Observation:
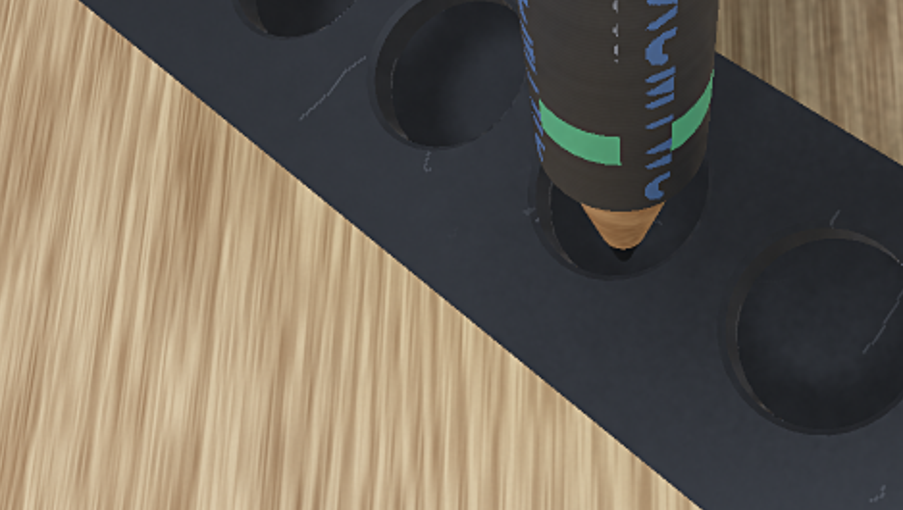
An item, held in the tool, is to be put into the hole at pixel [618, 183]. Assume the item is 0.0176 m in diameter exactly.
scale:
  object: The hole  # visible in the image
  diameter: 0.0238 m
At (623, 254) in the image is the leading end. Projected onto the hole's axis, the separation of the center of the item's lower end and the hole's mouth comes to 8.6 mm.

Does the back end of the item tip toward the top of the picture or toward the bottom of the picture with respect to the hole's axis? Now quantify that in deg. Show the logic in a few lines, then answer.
Leading end at (623, 254)
50 mm back along its center line: (619, 38)
If it were straight, that would be at (435, 126)
The difference has a component of 76.1 px toward the top of the picture
At about 10.23 px/mm, that's 76.1 / 10.23 = 7.4 mm
Its back end leans asin(7.4 / 50) = 9° that way, so its leading end points toward the bottom of the picture
Final answer: 9° up
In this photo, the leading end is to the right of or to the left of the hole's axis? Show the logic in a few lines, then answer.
Leading end at (623, 254), hole at (618, 183)
Gap along the axis ≈ 8.6 mm
Pushed straight in, it lands at (647, 270)
Its miss has a component of 28.1 px to the right
Scale that way ≈ 7.47 px/mm
Offset = 28.1 / 7.47 = 3.8 mm
Final answer: Right
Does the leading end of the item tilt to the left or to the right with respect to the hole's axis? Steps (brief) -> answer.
Leading end at (623, 254)
50 mm back along its center line: (619, 38)
If it were straight, that would be at (435, 126)
The difference has a component of 169.6 px to the right
At about 10.15 px/mm, that's 169.6 / 10.15 = 16.7 mm
Its back end leans asin(16.7 / 50) = 20° that way, so its leading end points to the left
Final answer: Left
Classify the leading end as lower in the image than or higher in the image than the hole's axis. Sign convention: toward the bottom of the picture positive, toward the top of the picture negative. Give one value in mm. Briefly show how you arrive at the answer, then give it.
Leading end at (623, 254), hole at (618, 183)
Gap along the axis ≈ 8.6 mm
Pushed straight in, it lands at (647, 270)
Its miss has a component of 90.5 px toward the bottom of the picture
Scale that way ≈ 7.66 px/mm
Offset = 90.5 / 7.66 = 11.8 mm
Final answer: 11.8
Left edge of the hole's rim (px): (533, 193)
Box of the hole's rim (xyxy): [533, 96, 706, 274]
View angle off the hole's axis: 26°
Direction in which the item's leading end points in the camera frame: [0.04, 0.52, 0.86]
